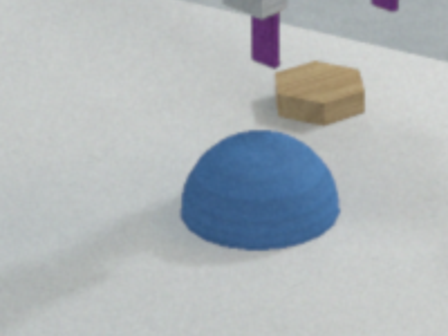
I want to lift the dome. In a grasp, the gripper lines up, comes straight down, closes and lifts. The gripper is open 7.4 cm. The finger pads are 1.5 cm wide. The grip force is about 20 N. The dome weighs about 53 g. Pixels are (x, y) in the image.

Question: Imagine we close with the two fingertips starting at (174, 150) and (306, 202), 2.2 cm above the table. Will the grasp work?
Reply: No.
